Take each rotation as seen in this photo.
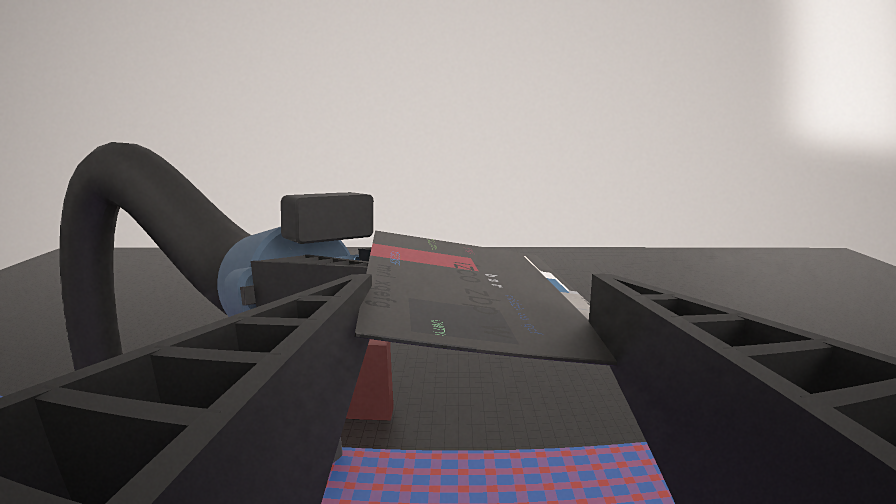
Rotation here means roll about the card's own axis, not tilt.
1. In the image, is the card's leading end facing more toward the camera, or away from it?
away
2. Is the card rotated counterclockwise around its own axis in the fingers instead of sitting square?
no
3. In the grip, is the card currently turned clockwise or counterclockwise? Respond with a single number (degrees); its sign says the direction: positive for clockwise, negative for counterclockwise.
10
